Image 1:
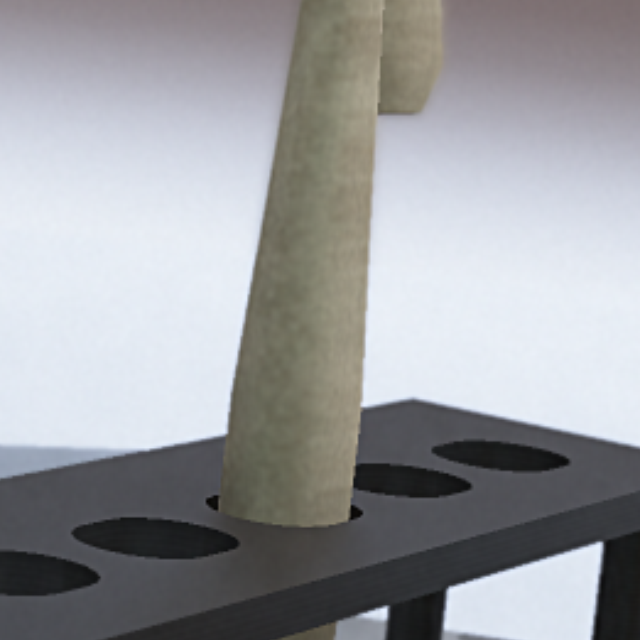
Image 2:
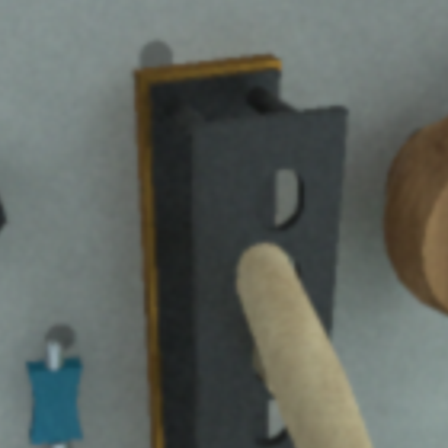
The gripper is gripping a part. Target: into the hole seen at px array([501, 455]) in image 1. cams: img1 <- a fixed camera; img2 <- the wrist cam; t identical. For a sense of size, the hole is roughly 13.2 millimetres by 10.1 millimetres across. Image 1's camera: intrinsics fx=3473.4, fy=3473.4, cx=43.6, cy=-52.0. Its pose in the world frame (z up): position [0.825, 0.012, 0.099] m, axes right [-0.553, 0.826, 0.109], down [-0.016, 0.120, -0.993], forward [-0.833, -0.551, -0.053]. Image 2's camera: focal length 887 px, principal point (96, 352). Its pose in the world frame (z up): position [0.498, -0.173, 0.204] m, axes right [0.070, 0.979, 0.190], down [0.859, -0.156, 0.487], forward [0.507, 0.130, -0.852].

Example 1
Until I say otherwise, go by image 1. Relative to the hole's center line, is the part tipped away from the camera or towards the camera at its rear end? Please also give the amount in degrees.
7° away

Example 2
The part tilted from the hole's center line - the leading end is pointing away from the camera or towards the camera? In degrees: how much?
7° towards

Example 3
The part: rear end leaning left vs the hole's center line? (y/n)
Yes

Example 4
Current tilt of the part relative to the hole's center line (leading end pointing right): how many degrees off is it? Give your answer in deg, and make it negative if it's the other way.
9

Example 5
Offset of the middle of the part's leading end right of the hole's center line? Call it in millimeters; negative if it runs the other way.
-12.6

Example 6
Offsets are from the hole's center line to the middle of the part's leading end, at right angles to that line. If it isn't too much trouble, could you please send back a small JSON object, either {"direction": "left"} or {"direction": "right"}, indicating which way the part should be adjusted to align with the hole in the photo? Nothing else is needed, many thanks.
{"direction": "right"}

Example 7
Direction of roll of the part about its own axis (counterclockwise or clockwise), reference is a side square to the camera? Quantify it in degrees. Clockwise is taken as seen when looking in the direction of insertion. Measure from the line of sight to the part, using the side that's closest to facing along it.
32° clockwise

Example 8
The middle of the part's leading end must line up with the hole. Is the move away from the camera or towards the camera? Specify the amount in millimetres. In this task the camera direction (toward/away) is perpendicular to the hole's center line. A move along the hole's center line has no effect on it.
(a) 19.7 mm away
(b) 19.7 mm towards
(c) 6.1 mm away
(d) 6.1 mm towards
d

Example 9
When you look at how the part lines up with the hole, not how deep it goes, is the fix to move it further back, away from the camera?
No
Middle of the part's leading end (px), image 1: (387, 114)
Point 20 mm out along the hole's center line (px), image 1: (529, 216)
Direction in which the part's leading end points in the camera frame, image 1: [0.02, 1.00, -0.09]
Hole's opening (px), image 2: (279, 201)
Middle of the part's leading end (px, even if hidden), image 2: (258, 265)
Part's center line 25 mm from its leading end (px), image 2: (286, 331)
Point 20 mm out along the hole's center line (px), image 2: (320, 239)
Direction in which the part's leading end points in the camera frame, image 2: [0.00, -0.47, 0.88]
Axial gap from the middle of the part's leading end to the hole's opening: 26.4 mm
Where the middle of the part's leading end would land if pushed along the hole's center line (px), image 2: (212, 211)
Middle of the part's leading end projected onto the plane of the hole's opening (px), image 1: (351, 422)
